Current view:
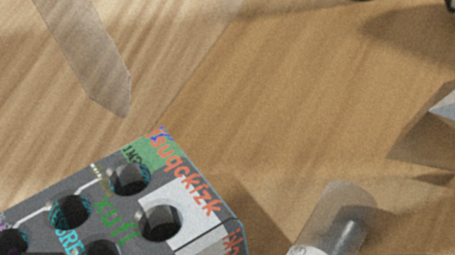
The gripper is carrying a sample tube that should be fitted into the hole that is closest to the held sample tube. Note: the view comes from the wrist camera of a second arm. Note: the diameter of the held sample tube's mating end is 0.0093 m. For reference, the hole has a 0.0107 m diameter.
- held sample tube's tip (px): (125, 114)
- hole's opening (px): (159, 220)
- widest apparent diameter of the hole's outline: 46 px
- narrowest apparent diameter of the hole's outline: 36 px
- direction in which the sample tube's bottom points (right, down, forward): [0.31, 0.73, 0.61]
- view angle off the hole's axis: 37 degrees

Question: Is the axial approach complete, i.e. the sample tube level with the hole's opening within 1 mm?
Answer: no
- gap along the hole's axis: 31.8 mm
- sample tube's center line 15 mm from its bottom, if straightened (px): (107, 61)
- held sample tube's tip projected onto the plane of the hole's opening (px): (155, 206)

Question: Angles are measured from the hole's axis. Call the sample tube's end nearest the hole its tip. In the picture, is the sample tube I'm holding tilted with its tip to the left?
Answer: No

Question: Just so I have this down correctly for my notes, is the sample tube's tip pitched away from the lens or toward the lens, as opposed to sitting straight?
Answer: Toward

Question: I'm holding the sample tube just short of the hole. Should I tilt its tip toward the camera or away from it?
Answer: Away from the camera.

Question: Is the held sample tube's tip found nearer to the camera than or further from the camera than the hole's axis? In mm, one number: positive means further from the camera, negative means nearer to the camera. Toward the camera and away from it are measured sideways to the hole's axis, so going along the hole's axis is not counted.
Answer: 4.3

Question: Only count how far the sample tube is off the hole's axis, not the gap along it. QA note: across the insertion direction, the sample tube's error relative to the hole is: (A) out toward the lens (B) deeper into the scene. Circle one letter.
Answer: B
